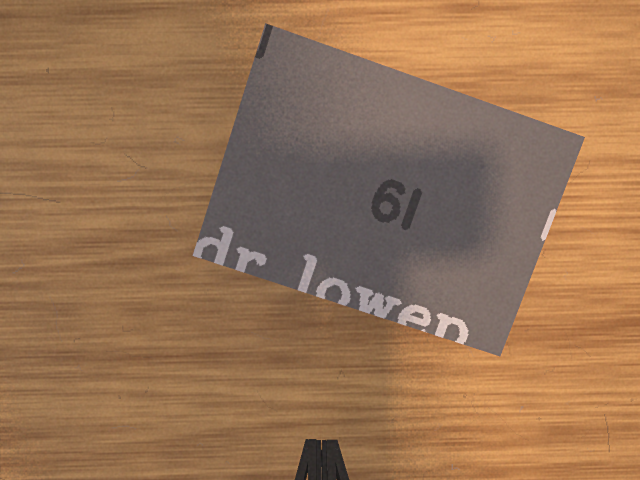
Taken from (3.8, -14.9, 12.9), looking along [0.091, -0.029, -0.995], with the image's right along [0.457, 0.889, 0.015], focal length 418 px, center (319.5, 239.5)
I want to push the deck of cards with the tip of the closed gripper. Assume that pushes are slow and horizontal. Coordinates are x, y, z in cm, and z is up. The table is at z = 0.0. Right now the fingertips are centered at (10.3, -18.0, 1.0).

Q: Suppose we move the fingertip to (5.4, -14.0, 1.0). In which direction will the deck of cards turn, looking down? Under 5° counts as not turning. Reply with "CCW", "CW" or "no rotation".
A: no rotation
